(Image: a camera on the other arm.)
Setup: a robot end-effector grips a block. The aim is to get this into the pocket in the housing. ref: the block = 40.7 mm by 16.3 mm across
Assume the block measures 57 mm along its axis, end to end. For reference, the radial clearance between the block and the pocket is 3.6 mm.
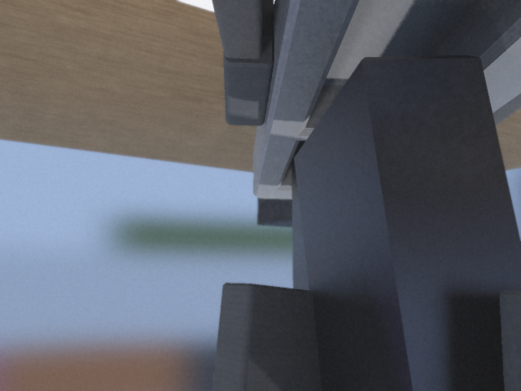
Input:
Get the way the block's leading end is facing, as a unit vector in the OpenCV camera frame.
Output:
[-0.10, -0.97, 0.20]
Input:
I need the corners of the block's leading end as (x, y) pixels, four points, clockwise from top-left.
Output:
(364, 57), (467, 55), (362, 148), (298, 152)
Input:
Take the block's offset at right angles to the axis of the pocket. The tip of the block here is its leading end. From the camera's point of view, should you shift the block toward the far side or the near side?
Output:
The far side
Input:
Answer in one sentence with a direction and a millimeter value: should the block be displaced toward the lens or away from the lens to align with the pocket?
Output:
It should be displaced 3 mm away from the lens.
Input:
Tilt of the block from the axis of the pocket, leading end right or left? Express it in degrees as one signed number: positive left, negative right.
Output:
5.3
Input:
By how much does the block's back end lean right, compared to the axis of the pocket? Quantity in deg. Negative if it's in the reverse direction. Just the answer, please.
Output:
5.3
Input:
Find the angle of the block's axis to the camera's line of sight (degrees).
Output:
69.8°
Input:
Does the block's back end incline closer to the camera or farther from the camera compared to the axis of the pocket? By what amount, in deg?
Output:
Farther, 3.0°
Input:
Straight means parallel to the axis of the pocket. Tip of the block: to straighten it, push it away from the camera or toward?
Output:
Away
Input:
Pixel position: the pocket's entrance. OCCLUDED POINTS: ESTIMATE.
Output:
(391, 86)
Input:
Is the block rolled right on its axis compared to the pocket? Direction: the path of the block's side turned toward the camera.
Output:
Yes
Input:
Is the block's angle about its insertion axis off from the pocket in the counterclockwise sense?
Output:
No.
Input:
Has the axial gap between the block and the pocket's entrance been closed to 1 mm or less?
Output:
No
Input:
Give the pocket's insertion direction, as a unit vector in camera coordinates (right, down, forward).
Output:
[0.01, -0.97, 0.23]
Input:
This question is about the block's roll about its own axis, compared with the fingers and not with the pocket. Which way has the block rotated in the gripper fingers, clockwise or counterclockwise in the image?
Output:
Counterclockwise
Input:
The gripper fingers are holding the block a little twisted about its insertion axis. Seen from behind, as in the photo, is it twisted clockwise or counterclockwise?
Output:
Counterclockwise
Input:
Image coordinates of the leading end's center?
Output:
(363, 115)
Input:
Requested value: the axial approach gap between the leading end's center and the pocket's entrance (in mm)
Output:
6 mm
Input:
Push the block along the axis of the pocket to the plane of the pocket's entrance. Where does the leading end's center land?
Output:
(361, 82)
